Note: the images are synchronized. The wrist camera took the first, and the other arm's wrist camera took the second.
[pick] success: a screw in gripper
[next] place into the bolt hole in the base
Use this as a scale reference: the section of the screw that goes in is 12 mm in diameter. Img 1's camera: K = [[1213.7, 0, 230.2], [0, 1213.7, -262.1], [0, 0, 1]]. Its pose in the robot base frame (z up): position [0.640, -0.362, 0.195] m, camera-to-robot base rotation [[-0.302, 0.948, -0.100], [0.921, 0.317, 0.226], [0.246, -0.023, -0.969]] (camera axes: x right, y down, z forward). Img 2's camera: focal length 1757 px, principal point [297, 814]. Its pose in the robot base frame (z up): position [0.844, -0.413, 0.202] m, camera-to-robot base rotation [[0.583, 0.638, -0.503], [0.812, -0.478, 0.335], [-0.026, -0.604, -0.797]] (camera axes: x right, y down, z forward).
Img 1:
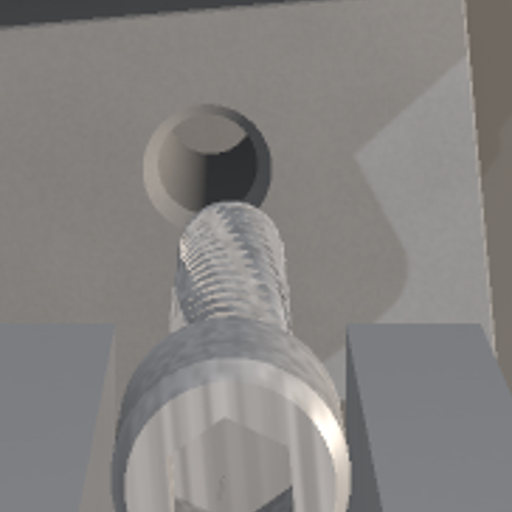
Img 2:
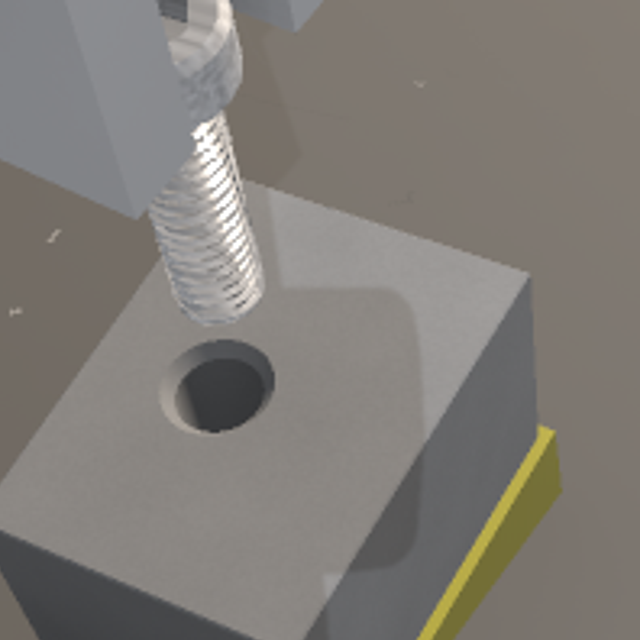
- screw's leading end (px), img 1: [230, 251]
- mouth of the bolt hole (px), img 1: [207, 169]
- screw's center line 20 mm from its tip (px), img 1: [230, 339]
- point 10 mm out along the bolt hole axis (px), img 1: [205, 199]
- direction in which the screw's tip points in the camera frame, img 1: [0.00, 0.00, 1.00]
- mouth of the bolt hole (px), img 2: [216, 386]
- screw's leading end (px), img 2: [221, 291]
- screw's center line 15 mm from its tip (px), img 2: [197, 207]
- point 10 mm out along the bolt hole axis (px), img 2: [202, 339]
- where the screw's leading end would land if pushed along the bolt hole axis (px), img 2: [245, 379]
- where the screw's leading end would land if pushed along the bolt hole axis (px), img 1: [230, 191]
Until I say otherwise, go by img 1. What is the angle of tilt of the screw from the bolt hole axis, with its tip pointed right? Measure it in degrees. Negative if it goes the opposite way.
0
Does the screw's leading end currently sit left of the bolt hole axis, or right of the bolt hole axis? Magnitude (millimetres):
3.0 mm right
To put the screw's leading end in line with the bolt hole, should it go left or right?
left
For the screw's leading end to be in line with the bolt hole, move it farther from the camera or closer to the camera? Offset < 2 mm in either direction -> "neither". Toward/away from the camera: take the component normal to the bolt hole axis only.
closer
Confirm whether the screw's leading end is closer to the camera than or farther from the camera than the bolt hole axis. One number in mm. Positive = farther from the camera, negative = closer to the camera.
2.8
